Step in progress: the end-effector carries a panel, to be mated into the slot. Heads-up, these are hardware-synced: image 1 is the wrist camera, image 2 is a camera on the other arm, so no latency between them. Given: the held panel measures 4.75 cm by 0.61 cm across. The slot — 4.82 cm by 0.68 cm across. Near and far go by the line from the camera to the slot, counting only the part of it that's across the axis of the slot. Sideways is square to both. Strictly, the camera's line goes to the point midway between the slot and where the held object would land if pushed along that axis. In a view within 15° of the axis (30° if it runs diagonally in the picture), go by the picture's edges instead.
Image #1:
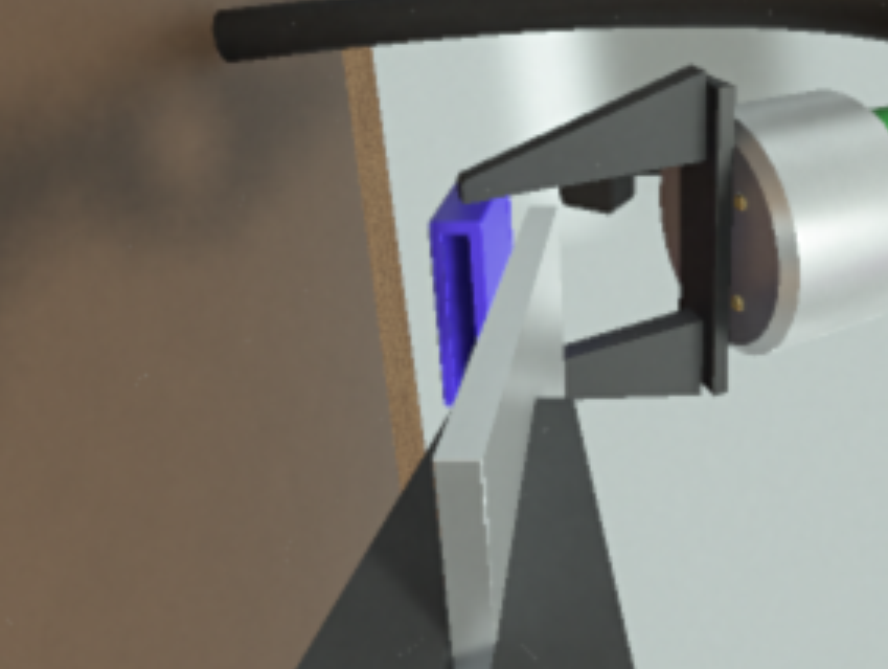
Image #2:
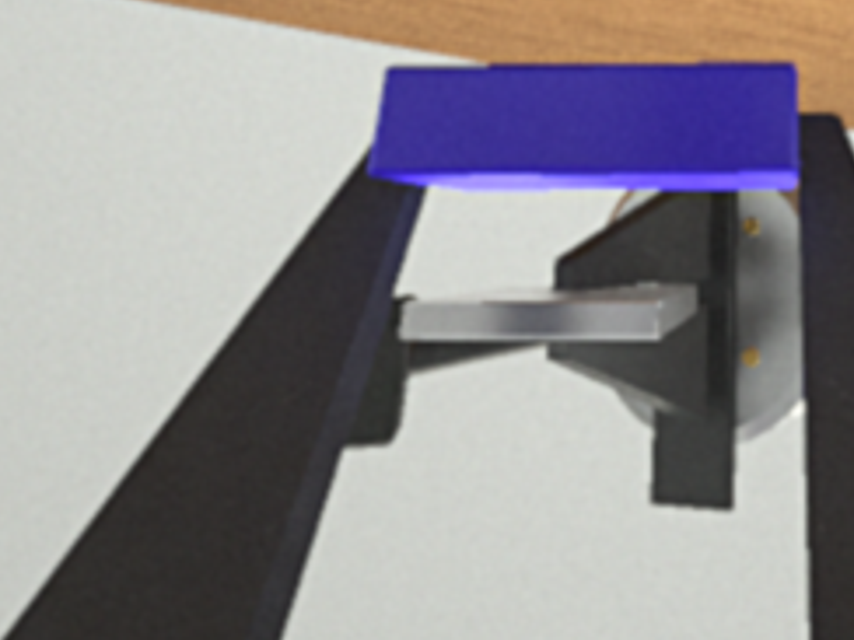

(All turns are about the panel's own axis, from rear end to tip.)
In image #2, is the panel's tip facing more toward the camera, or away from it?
Toward
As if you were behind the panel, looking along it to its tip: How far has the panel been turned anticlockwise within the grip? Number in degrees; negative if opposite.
0
